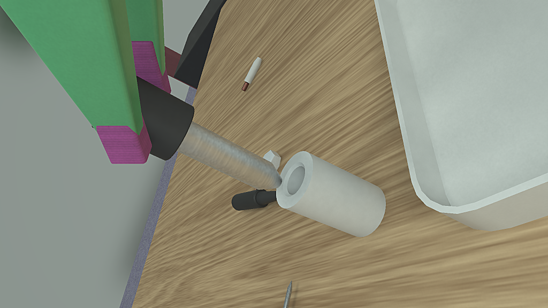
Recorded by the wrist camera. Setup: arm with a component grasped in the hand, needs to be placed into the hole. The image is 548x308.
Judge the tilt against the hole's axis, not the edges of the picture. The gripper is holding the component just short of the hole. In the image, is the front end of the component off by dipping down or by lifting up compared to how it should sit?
down
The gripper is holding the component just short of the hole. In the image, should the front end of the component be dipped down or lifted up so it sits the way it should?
up
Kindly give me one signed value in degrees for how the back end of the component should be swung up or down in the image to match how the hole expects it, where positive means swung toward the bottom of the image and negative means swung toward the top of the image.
+3°
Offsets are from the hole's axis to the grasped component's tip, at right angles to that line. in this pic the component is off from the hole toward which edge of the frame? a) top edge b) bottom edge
b
